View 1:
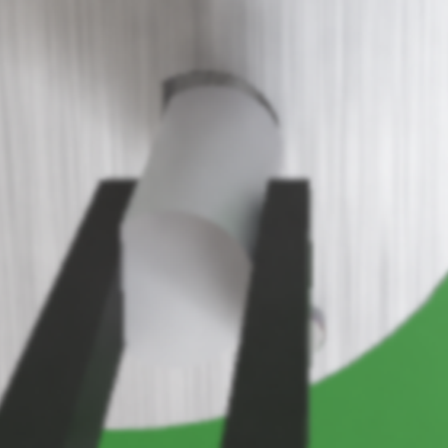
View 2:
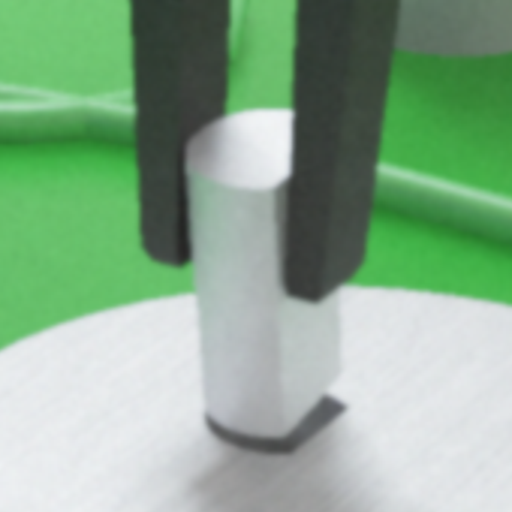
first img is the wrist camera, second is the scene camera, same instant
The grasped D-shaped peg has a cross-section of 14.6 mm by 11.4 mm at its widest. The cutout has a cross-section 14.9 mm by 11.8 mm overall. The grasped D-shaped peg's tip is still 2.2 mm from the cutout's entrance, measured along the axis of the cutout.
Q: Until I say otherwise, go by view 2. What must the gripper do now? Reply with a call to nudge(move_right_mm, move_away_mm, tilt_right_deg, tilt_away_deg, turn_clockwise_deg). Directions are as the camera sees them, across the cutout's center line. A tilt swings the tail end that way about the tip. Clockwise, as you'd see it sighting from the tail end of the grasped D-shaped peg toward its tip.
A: nudge(0.5, -1.0, 5, 8, 1)
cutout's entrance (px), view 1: (206, 135)
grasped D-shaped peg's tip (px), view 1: (212, 153)
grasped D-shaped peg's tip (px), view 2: (276, 394)
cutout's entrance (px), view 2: (280, 418)
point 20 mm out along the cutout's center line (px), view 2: (289, 230)
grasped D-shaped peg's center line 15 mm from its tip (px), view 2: (270, 263)
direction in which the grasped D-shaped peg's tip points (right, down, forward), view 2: [0.09, 0.82, 0.56]
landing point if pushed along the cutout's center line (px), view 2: (275, 413)
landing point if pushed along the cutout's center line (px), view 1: (215, 141)
